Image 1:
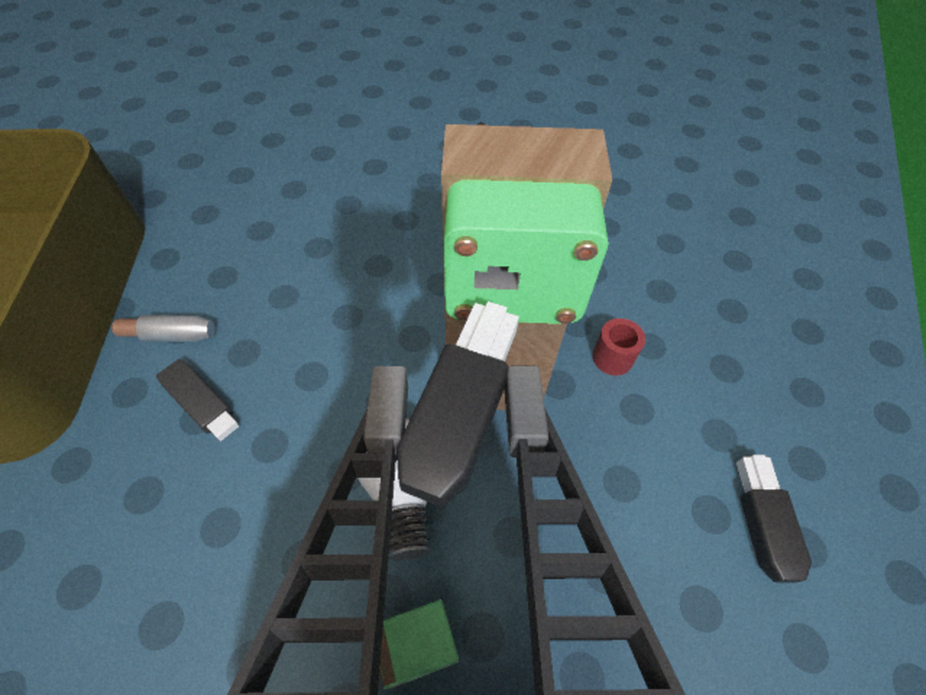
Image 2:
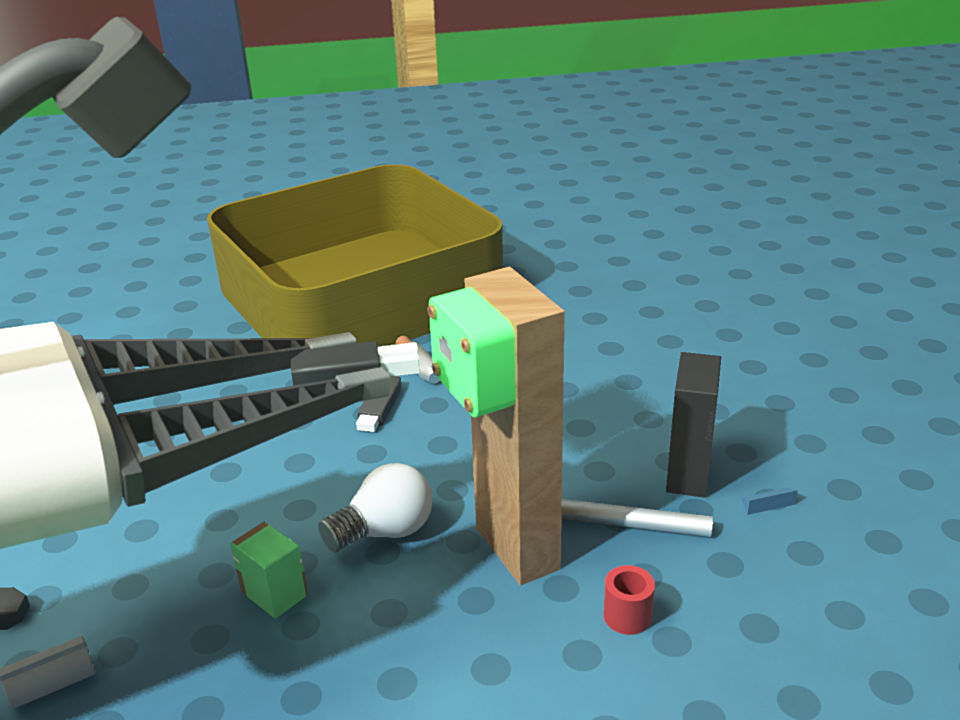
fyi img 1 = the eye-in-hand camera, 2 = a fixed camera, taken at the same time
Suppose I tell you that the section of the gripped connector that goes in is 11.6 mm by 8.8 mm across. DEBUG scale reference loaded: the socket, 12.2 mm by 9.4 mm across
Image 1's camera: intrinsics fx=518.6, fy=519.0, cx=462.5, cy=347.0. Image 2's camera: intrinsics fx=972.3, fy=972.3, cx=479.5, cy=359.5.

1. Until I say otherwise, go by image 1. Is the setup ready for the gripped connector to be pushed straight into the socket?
No. Tilt the gripped connector's rear end 19° right, pivoting on its tip. Then guide it straight in.
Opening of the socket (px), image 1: (496,280)
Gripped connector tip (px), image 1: (496,316)
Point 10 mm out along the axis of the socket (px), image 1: (496,310)
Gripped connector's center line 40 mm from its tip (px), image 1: (437,455)
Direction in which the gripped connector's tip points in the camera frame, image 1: [0.35, -0.79, 0.50]
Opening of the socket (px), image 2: (445,349)
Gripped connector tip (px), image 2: (417,358)
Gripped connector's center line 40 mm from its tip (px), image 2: (316,369)
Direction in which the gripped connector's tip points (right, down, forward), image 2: [0.99, -0.11, 0.11]
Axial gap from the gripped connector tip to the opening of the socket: 12.0 mm
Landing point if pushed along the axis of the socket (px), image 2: (445,349)
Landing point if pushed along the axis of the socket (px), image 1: (496,280)
